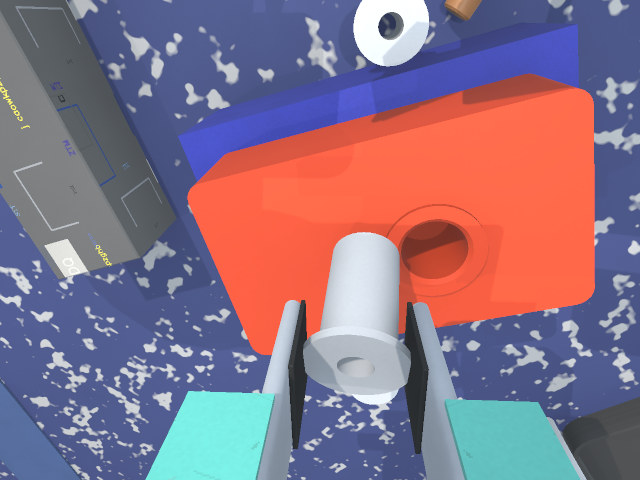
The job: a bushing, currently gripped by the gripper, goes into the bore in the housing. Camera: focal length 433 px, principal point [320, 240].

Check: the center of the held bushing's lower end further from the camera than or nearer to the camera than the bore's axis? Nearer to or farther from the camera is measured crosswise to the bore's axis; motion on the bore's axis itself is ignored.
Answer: nearer

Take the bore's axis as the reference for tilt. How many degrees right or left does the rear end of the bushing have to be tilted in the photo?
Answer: 7.4° right.

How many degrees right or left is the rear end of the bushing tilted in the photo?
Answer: 7.4° left.

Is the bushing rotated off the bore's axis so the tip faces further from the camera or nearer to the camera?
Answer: nearer

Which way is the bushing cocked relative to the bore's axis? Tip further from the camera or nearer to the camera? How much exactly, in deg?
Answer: 15.3° nearer

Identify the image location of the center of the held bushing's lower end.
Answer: [365, 256]

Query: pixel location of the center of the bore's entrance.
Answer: [435, 253]

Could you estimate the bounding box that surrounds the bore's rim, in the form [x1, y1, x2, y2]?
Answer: [401, 223, 469, 281]

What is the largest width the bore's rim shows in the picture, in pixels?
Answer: 68

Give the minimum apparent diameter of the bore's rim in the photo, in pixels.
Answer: 57

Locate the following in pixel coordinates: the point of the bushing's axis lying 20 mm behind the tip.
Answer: [360, 318]

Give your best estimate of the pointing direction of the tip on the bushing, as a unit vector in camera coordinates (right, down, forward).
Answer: [0.14, -0.68, 0.71]

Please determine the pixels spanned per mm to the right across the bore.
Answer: 3.7

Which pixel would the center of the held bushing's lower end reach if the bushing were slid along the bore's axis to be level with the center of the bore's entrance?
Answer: [365, 245]

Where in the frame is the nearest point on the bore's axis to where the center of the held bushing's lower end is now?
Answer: [438, 265]

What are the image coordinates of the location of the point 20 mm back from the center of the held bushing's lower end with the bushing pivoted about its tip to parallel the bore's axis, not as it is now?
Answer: [367, 300]

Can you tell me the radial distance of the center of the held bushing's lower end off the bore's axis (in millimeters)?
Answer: 19.3
